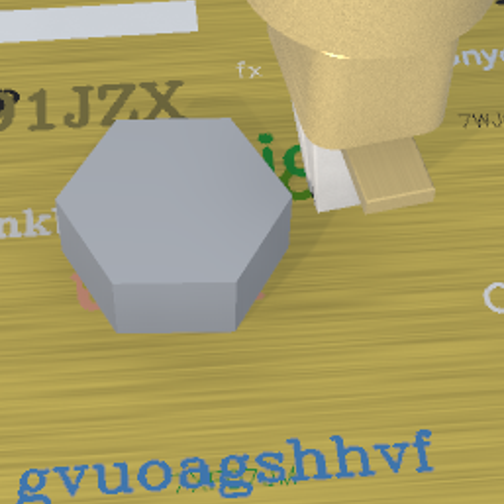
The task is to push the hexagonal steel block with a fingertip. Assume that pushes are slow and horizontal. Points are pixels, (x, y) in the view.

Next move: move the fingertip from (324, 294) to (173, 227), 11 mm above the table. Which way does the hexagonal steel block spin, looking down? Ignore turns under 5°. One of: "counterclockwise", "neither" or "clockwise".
neither
